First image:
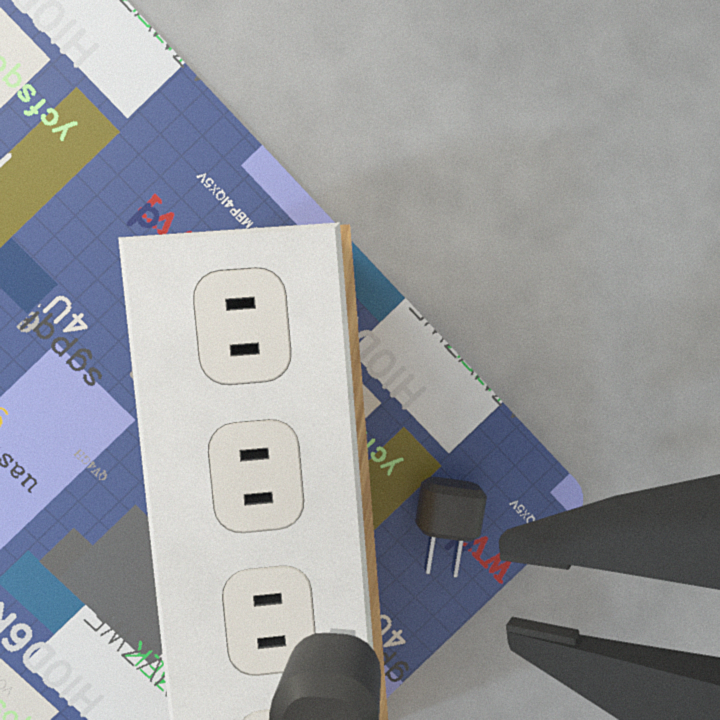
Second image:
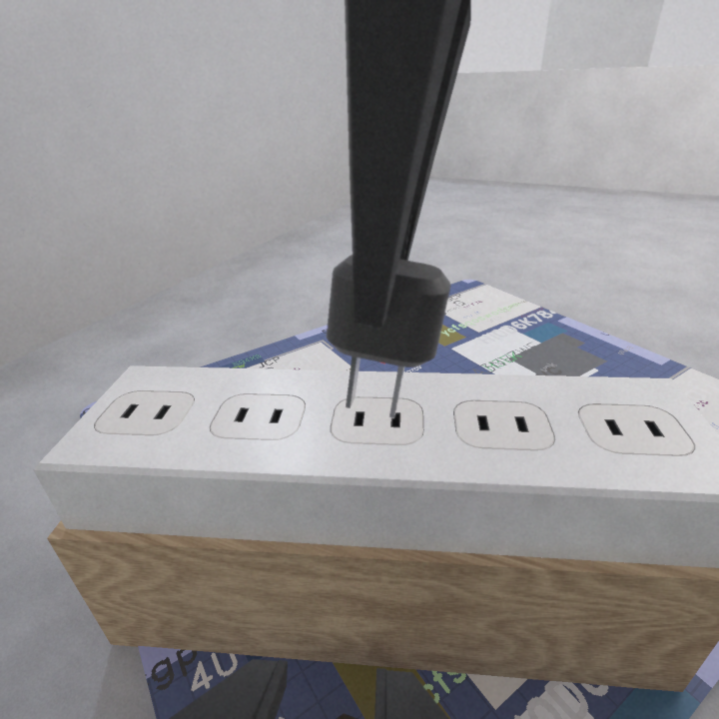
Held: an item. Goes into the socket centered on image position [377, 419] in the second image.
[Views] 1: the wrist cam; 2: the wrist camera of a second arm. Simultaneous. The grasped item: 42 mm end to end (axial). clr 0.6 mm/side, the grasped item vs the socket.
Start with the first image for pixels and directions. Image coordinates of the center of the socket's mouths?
(269, 621)

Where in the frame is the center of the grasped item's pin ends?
(341, 657)

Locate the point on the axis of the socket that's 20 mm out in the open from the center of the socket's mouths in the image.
(261, 663)

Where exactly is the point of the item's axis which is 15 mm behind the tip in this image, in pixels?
(335, 687)

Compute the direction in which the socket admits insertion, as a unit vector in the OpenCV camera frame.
[-0.05, -0.07, 1.00]

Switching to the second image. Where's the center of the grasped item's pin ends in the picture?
(371, 408)

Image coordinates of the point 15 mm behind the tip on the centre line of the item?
(378, 362)

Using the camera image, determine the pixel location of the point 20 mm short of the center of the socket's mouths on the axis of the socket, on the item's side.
(376, 371)

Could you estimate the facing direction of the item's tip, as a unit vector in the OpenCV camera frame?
[-0.12, 0.89, 0.45]

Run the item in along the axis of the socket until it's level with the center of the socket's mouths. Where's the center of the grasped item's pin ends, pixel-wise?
(372, 461)

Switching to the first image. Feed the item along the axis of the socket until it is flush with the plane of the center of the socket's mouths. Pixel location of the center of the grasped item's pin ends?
(340, 614)

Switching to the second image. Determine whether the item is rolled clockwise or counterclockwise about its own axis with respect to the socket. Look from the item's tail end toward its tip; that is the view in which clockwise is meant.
Clockwise

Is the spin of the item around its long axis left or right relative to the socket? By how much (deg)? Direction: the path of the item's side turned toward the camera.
7° left

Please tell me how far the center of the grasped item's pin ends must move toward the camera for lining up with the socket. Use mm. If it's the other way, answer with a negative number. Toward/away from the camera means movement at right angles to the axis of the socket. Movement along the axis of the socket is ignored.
-20.3

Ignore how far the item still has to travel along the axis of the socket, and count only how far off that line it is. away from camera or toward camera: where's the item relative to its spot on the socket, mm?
toward camera, 20.3 mm

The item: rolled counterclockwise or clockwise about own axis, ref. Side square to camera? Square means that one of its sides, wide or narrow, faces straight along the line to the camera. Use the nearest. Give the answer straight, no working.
Clockwise

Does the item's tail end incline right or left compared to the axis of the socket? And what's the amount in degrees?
9° right

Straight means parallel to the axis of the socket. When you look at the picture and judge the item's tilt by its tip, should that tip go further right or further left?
The tip should go further right.

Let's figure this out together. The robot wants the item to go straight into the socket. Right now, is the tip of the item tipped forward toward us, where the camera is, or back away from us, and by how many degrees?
Forward toward us, 5 degrees.
